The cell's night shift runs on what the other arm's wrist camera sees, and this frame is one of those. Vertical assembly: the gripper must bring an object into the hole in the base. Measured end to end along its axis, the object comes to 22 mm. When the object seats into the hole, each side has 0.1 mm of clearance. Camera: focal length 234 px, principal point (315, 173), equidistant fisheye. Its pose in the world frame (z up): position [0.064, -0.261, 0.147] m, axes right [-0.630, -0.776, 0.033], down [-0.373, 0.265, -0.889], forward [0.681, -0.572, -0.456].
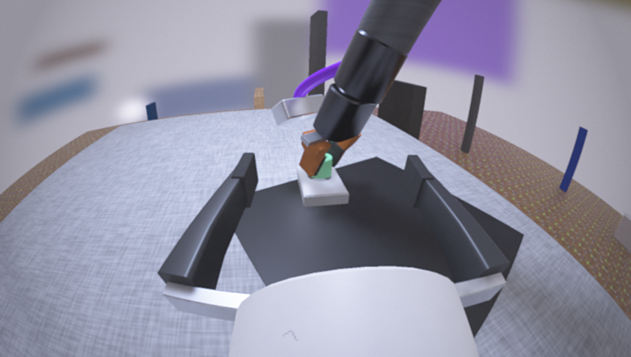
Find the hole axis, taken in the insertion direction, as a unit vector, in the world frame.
[0.00, 0.00, -1.00]
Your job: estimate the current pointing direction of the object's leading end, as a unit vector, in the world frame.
[-0.01, 0.00, -1.00]
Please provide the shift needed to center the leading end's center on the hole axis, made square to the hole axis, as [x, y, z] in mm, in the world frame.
[-0.1, 0.0, 0.0]
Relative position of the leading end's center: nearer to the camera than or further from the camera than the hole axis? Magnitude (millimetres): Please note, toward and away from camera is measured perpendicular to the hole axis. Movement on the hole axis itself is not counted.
Hard to tell from this view: probably between 10.0 mm nearer and 2.0 mm further. A closer look or another angle would help.
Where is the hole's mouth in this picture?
(319, 174)
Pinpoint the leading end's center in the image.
(319, 173)
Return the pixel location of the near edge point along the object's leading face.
(319, 178)
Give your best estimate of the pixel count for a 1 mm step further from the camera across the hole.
0.4
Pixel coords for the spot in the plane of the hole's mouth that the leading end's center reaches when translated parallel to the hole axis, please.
(319, 174)
